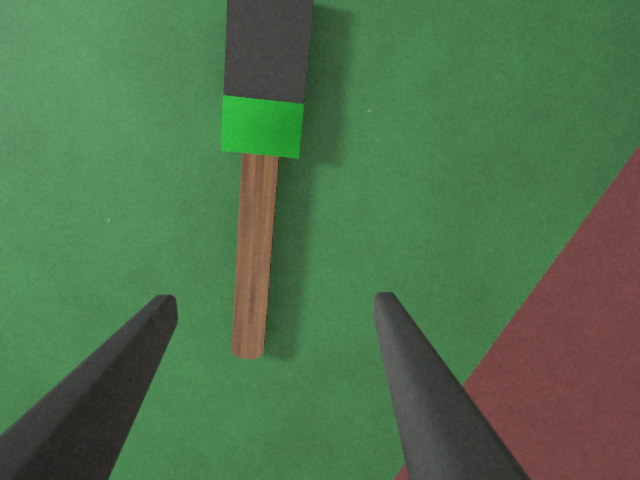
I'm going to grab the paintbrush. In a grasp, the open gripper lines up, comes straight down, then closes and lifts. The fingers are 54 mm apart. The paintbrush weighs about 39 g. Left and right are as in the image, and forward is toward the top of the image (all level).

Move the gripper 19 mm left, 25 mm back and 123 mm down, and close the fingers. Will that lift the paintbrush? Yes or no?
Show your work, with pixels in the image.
Open fingertips: [205, 242] and [307, 241]
Their height above the table: 9 mm
Way in: clear.
The fingers overlap it by 3 mm from their tips.
Width at the pads: 18 mm
Once gripped, the pads press on it about 5° from head-on.
Weight: about 39 g
Center of mass: [260, 165], 40 mm horizontally from the middle of where it's gripped
The pads can hold that.
Answer: Yes

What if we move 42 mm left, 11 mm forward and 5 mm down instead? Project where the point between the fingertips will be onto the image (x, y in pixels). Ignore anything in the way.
[123, 264]

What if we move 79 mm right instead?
[559, 305]
